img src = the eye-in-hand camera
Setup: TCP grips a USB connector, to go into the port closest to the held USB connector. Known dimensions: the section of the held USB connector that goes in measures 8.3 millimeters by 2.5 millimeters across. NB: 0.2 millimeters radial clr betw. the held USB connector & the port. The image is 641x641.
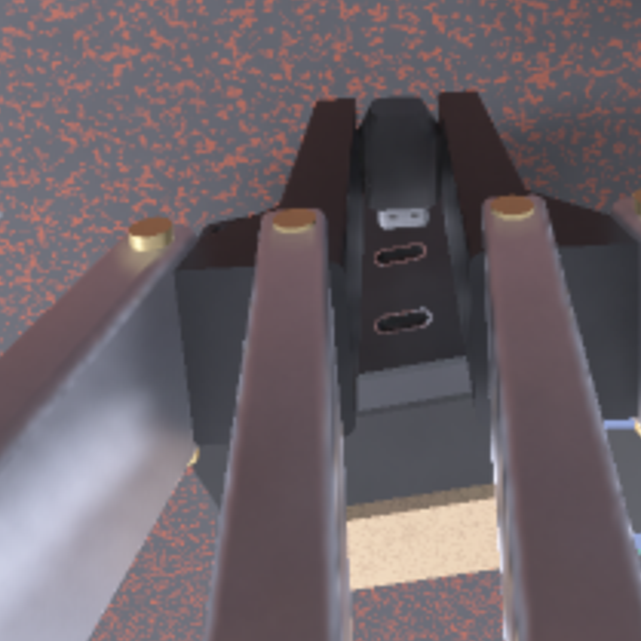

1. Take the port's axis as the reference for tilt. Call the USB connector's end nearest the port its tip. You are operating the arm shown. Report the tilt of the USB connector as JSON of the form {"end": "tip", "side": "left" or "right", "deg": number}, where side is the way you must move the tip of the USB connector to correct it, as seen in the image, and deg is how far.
{"end": "tip", "side": "right", "deg": 9}

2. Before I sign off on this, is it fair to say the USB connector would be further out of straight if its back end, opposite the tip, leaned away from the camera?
No

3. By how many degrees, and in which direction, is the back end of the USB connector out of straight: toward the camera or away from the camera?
10°, toward the camera

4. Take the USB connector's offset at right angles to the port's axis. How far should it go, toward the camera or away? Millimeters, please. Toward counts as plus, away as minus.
-1 mm

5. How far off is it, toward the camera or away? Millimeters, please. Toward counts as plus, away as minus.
+1 mm

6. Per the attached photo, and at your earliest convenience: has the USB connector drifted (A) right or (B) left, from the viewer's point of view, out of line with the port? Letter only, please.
A

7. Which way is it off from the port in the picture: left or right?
Right
